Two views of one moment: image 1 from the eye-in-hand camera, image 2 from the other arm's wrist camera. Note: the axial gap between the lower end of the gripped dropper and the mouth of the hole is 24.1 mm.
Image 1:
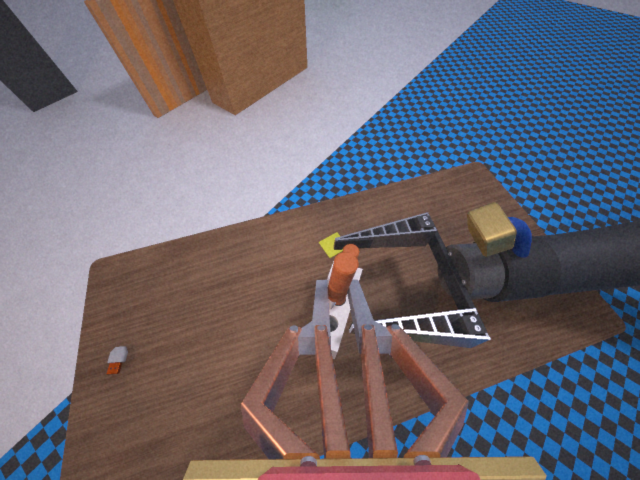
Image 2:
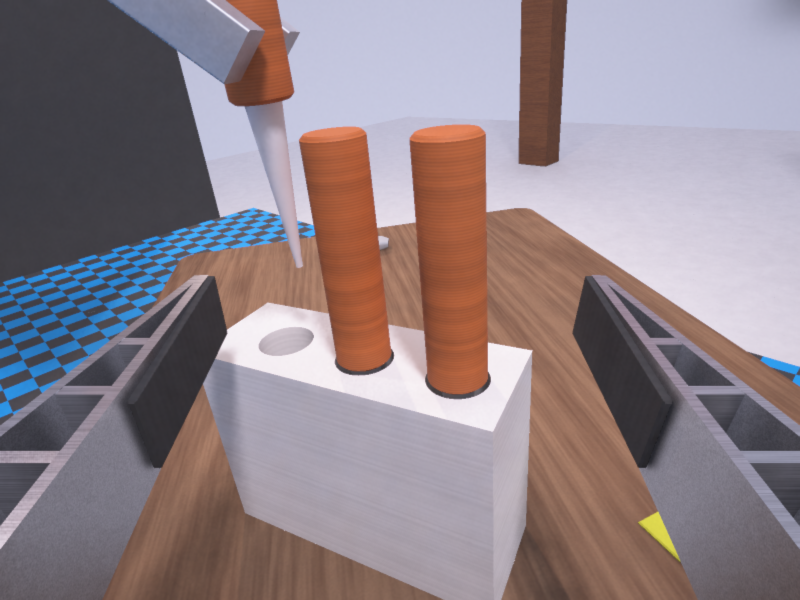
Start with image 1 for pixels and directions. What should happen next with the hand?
Tilt the gripped dropper's top 4° to the left, pivoting on its bottom. Shift the gripped dropper 9 mm toward the bottom of the picture. Then guide it straight in.
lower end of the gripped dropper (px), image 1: [330, 308]
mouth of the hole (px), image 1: [330, 323]
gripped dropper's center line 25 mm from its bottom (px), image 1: [333, 300]
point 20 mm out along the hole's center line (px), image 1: [330, 318]
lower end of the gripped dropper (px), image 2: [299, 266]
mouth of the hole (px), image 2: [286, 340]
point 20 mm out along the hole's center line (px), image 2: [272, 280]
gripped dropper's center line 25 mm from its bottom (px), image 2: [279, 176]
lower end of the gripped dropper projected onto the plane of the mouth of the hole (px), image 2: [314, 340]
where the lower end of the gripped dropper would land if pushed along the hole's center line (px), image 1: [330, 314]
